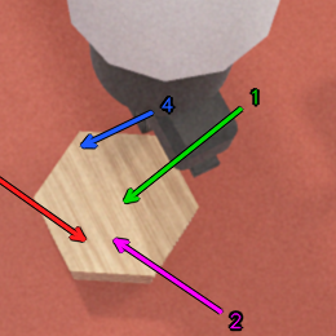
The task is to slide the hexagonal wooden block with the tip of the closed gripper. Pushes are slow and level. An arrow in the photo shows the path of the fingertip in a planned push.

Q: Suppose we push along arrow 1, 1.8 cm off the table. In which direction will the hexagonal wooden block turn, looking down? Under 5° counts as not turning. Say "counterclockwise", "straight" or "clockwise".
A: straight
